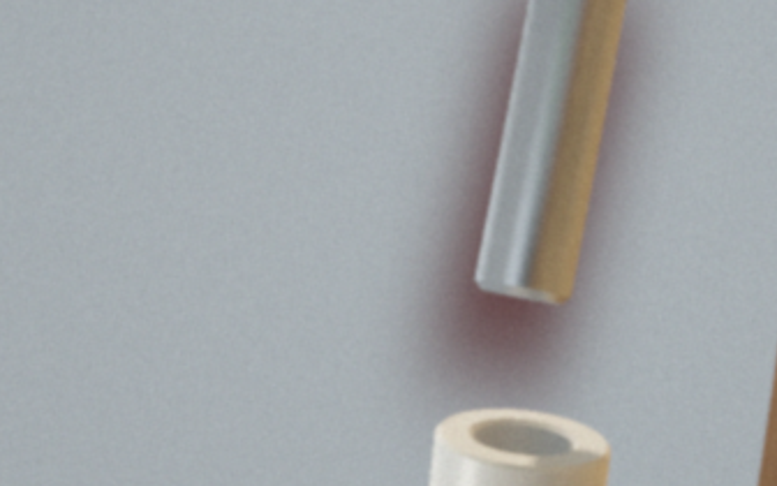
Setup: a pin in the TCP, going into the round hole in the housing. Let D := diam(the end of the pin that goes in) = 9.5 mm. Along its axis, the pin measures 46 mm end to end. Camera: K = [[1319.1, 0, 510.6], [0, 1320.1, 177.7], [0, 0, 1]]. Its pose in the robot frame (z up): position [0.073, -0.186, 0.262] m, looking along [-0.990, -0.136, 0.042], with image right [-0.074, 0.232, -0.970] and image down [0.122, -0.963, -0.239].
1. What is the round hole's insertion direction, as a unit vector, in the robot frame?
[0.00, -0.99, -0.13]
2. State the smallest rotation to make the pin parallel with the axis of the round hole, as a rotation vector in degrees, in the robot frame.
[4, 2, -14]
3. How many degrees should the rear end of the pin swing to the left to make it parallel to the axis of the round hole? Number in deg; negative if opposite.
5
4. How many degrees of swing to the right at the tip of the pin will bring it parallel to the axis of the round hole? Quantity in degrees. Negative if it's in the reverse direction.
5
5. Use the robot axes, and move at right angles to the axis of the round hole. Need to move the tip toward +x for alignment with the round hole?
Yes
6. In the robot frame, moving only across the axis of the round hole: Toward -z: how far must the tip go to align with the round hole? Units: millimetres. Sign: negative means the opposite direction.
1.8
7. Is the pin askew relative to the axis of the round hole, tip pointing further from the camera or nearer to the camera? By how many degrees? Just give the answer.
14° nearer
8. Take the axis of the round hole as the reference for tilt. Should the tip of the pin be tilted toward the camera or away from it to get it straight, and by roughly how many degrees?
Away from the camera, 14°
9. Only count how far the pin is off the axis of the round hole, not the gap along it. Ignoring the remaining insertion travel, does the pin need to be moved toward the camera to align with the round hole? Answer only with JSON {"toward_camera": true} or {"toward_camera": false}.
{"toward_camera": true}
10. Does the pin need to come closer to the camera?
Yes.
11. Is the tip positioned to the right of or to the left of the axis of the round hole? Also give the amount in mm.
1.7 mm left
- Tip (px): (521, 296)
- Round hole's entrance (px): (523, 436)
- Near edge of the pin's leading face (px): (522, 296)
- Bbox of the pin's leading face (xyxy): [481, 288, 561, 304]
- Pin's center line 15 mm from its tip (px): (550, 147)
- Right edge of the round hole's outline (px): (574, 442)
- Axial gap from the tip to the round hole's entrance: 12.8 mm
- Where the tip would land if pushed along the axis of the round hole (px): (507, 422)
